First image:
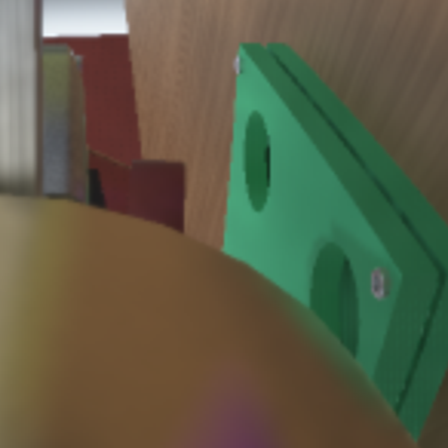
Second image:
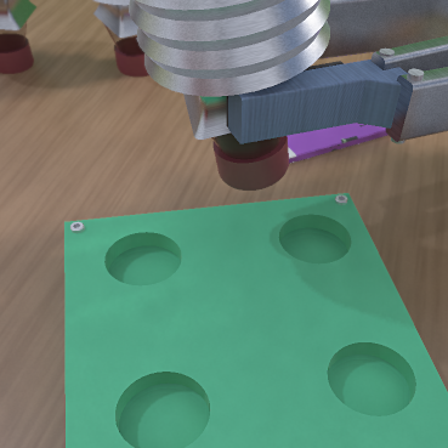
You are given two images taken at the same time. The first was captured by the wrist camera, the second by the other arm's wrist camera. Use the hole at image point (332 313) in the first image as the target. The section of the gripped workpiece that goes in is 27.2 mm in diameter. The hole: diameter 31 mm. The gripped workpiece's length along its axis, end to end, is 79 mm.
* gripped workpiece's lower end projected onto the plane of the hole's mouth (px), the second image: (251, 230)
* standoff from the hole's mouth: 30.1 mm
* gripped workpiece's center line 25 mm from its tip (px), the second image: (244, 106)
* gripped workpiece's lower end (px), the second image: (253, 168)
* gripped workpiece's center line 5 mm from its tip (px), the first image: (162, 218)
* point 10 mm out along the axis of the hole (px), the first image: (289, 316)
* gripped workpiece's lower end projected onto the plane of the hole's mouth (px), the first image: (305, 214)
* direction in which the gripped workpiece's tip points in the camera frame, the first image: [0.98, 0.04, -0.17]
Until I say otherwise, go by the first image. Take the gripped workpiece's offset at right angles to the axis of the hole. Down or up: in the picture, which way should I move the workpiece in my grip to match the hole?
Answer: down
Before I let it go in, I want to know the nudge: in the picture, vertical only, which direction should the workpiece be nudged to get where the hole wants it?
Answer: Down
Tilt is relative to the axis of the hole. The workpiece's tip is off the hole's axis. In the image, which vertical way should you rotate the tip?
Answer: Up
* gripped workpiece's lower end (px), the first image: (183, 219)
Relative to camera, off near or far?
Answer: Far
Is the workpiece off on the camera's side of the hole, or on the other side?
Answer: the other side
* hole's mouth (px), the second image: (315, 238)
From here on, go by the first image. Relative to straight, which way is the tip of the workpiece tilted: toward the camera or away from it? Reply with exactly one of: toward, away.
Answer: toward
